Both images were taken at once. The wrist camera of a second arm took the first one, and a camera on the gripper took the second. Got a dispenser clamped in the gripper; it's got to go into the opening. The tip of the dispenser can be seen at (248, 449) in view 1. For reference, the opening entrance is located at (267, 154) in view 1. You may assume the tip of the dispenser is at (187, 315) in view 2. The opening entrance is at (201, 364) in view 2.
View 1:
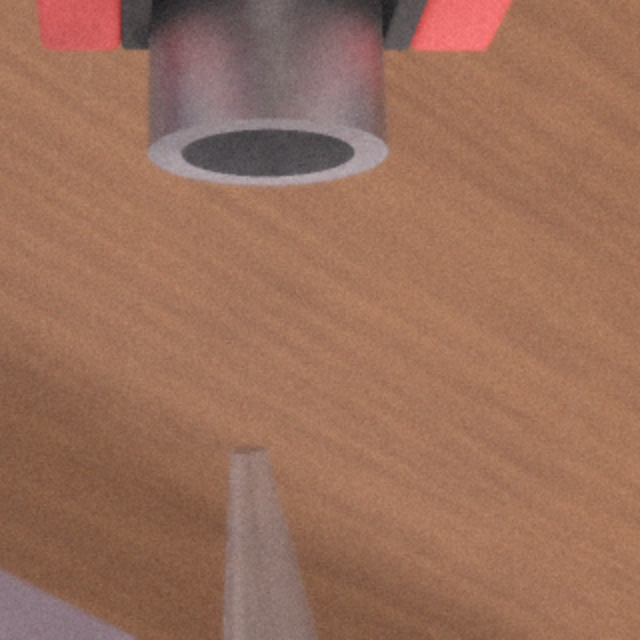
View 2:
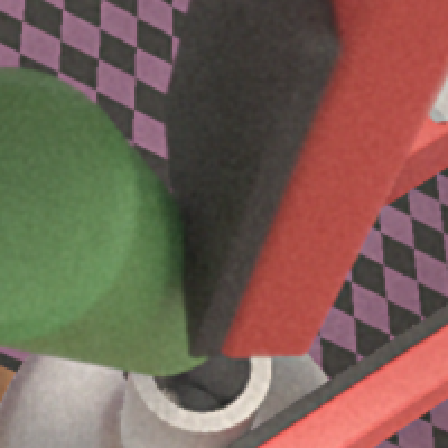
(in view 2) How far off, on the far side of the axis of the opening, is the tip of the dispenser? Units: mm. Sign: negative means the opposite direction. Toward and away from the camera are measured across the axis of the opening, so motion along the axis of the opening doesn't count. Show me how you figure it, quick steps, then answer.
View 2: tip at (187, 315), opening at (201, 364)
View 1: tip at (248, 449), opening at (267, 154)
Let g be the gap along the axis, d the offset away from view 2's camera, and s the offset to the right in view 2
s ≈ -2.9 mm
In view 2 it looks 4.7 mm out along the axis: 0.31 g + 0.95 d + 0.02 s = 4.7
In view 1 it looks 19.3 mm out along the axis: 0.96 g - 0.22 d - 0.16 s = 19.3
Solving: g = 19.3 mm, d = -1.3 mm
=> -1.3
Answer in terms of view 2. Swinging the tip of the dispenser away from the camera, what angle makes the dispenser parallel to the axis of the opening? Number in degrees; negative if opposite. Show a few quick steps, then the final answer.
Tip at (187, 315)
50 mm back along its center line: (130, 282)
If it were straight, that would be at (232, 124)
The difference has a component of 166.6 px nearer to the camera
At about 11.08 px/mm, that's 166.6 / 11.08 = 15.0 mm
Its rear end leans asin(15.0 / 50) = 17° that way, so its tip points further from the camera
=> -17
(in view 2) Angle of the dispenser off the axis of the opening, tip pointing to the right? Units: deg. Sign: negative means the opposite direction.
5
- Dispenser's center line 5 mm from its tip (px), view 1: (257, 527)
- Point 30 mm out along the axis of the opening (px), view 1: (278, 627)
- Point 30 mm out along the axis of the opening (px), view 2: (225, 279)
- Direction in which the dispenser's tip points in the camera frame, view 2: [0.25, 0.10, 0.96]
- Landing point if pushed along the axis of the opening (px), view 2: (174, 367)
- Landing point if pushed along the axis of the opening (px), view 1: (243, 164)
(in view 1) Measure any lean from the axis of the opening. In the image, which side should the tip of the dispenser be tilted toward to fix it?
Right
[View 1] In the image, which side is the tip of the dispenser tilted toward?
Left
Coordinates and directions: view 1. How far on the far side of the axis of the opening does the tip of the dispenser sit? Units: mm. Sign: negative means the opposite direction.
2.7
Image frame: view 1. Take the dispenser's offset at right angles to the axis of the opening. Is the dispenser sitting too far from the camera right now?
Yes
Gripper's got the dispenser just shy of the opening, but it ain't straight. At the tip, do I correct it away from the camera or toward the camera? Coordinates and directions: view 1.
Away
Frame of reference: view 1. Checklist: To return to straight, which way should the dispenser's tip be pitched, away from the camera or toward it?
The tip should be pitched 18° away from the camera.
